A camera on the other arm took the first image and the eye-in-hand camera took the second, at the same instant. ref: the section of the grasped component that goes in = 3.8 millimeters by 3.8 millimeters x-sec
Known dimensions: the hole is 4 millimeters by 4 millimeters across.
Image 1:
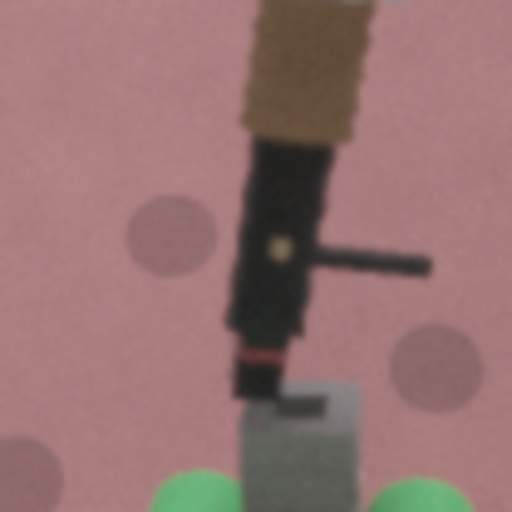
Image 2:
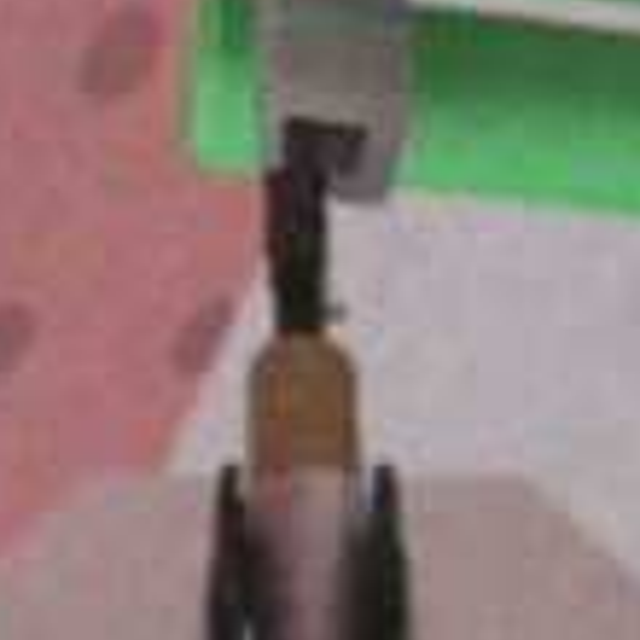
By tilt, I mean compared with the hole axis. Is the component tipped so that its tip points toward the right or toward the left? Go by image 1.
Its tip points toward the left.
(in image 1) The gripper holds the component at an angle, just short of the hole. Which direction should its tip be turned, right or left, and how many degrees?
Right, 9.4 degrees
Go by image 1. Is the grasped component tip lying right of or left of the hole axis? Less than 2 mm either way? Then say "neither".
left
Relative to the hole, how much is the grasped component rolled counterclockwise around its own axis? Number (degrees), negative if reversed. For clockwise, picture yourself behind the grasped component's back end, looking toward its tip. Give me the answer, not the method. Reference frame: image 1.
10.6
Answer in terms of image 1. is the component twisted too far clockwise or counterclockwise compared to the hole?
counterclockwise
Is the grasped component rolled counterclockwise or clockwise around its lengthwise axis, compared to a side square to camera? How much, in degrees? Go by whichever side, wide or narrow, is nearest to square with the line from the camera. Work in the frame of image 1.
Can't tell exactly from this view: probably between 17.0° clockwise and 31.0° counterclockwise. I'd look again from closer, or from another side.
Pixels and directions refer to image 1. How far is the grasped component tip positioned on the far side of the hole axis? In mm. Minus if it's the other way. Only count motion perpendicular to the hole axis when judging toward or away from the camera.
2.1
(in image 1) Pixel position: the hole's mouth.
(301, 406)
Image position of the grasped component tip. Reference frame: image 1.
(254, 390)
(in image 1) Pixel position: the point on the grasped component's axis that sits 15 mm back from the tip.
(282, 214)
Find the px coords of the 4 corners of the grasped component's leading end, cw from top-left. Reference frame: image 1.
(229, 376), (276, 380), (280, 404), (231, 399)
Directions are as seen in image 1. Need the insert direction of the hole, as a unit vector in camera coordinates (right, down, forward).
[-0.01, 0.93, 0.36]
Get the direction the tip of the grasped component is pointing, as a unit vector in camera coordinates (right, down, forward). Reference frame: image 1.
[-0.18, 0.92, 0.36]
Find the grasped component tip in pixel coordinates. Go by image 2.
(295, 193)
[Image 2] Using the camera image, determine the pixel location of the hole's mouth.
(331, 146)
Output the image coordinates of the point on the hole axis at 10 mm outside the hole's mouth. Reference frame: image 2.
(330, 253)
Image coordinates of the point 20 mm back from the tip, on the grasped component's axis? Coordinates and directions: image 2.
(301, 379)
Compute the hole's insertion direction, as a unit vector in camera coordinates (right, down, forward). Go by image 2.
[0.02, -0.62, 0.78]
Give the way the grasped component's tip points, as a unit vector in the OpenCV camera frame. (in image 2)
[-0.02, -0.49, 0.87]
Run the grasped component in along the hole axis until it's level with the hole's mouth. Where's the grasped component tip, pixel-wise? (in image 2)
(295, 188)
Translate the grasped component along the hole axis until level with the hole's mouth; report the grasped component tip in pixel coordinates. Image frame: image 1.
(254, 395)
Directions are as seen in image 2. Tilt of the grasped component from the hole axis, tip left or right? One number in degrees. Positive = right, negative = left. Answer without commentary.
-1.8
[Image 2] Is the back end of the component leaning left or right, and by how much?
Right, 1.8°
